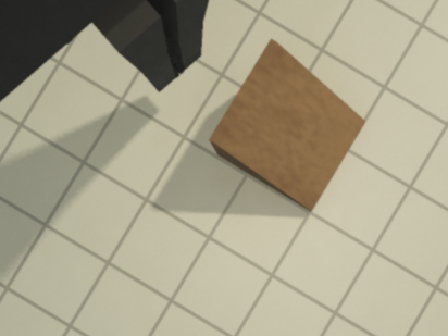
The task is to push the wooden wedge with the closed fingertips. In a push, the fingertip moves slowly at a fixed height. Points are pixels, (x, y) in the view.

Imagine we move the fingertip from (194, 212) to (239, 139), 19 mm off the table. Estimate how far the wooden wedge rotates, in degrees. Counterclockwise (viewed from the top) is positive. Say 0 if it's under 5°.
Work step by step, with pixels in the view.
In the view, it goes mostly up.
The center of mass is at (279, 125). Projected to the push's height, it's at (279, 118).
The push's line passes left of the center of mass.
Pushing up, left of the center of mass, turns it clockwise.
Answer: -19
